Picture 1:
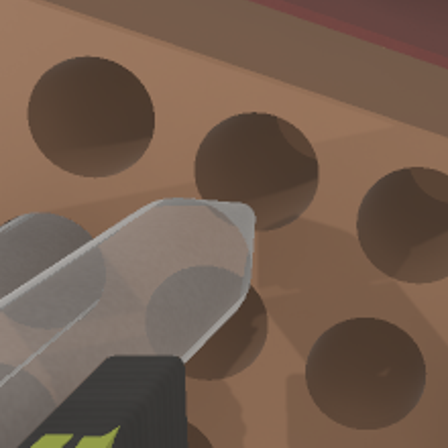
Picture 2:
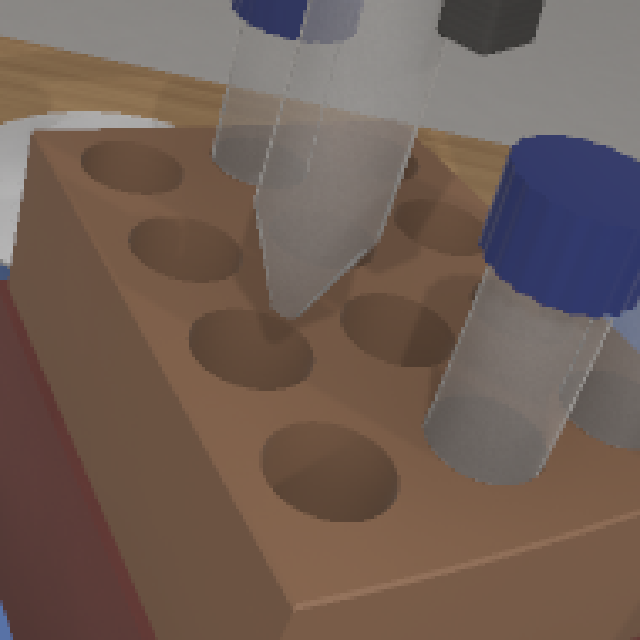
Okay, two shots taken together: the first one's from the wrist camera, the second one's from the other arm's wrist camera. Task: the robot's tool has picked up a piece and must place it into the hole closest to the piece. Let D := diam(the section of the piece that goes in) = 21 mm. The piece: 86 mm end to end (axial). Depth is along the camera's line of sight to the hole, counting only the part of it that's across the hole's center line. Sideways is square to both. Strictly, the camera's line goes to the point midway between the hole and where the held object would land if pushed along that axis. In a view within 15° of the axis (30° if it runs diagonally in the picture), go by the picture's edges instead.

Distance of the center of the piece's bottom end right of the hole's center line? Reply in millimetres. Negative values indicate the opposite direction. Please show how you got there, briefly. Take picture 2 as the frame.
Tip at (286, 307), hole at (251, 347)
Gap along the axis ≈ 6.6 mm
Pushed straight in, it lands at (276, 339)
Its miss has a component of 21.6 px right
Scale that way ≈ 5.94 px/mm
Offset = 21.6 / 5.94 = 3.6 mm
Answer: 3.6
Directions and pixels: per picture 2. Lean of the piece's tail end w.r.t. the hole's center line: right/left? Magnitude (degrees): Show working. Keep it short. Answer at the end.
Tip at (286, 307)
50 mm back along its center line: (373, 35)
If it were straight, that would be at (364, 28)
The difference has a component of 10.2 px right
At about 6.78 px/mm, that's 10.2 / 6.78 = 1.5 mm
Its tail end leans asin(1.5 / 50) = 2° that way, so its tip points left
Answer: Right, 2°
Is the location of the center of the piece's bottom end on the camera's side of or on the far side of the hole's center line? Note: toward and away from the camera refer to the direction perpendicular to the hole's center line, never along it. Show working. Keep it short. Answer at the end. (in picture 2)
Picture 2: tip at (286, 307), hole at (251, 347)
Picture 1: tip at (239, 218), hole at (256, 172)
Let g be the gap along the axis, d the offset away from picture 2's camera, and s the offset to the right in picture 2
s ≈ 3.6 mm
In picture 2 it looks 7.9 mm out along the axis: 0.81 g + 0.59 d - 0.01 s = 7.9
In picture 1 it looks 4.0 mm across the axis (down is positive): 0.99 d - 0.1 s = 4.0
Solving: g = 6.6 mm, d = 4.4 mm
Answer: Far side
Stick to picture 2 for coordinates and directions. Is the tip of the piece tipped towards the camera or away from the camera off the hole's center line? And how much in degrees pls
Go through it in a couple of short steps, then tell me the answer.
If it were straight, the piece would be seen about 56° from end-on
It's seen about 54° from end-on
Its tail end leans 56 - 54 = 2° towards the camera, so its tip points away from the camera
Answer: Away, 2°
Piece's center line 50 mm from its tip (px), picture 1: (42, 379)
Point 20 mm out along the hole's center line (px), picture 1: (205, 216)
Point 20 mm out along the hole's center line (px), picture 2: (281, 247)
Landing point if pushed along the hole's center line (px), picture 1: (255, 203)
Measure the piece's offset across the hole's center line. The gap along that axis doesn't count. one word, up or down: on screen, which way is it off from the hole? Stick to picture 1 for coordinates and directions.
down
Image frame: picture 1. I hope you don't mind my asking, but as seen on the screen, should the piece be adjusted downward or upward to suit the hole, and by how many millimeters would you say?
Upward, 5.7 mm
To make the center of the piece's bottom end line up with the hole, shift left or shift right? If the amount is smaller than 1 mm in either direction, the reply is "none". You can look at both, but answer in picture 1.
none
